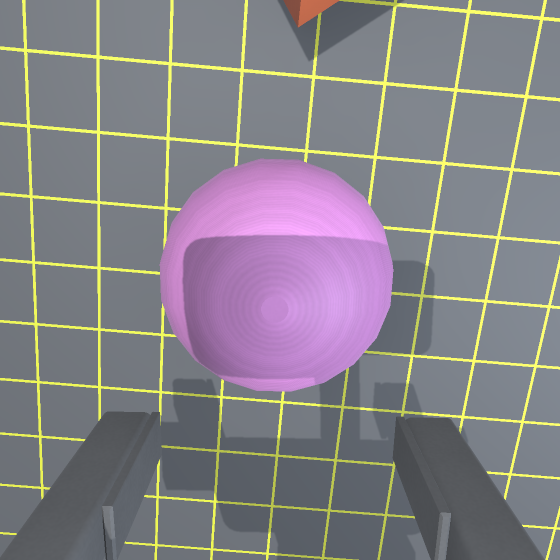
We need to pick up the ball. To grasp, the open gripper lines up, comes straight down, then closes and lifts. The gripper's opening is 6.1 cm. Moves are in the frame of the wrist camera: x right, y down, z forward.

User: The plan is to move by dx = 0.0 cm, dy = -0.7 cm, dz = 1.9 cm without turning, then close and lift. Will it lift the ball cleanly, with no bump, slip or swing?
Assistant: No

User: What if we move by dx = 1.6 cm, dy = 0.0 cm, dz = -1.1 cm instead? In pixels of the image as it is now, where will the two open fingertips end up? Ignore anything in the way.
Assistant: [217, 448] and [473, 453]

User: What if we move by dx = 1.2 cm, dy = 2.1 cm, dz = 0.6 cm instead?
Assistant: [209, 500] and [430, 505]

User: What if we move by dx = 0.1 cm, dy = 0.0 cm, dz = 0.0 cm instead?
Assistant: [166, 432] and [398, 437]

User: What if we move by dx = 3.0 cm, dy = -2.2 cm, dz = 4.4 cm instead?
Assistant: [276, 331] and [447, 334]

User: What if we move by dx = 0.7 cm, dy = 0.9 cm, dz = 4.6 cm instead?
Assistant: [212, 417] and [381, 420]
